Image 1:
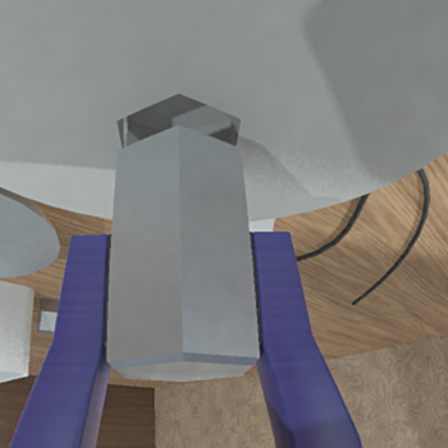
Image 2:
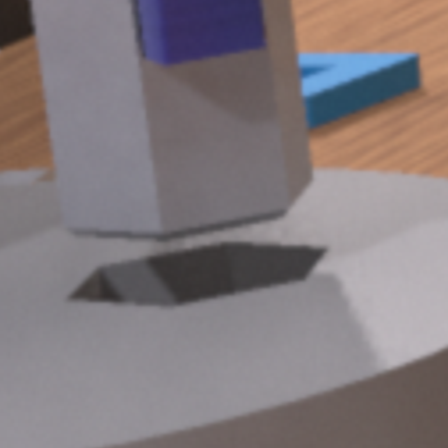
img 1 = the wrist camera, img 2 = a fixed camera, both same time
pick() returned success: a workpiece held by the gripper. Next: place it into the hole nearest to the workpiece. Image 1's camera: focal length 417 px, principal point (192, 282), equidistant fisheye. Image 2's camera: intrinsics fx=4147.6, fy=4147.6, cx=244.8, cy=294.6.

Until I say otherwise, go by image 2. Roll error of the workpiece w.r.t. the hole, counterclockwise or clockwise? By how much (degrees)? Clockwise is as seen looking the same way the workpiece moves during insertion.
0 degrees
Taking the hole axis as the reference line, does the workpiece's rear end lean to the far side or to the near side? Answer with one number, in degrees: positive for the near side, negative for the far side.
0
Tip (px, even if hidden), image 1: (179, 164)
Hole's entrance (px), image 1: (179, 141)
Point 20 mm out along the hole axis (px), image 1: (180, 216)
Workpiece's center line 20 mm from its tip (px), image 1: (180, 246)
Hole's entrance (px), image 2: (199, 273)
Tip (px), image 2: (191, 213)
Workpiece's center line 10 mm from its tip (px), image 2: (179, 125)
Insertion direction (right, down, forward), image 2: [0.13, 0.97, 0.22]
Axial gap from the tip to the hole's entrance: 6.8 mm
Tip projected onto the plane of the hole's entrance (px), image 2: (199, 273)
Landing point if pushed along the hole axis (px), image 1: (179, 141)
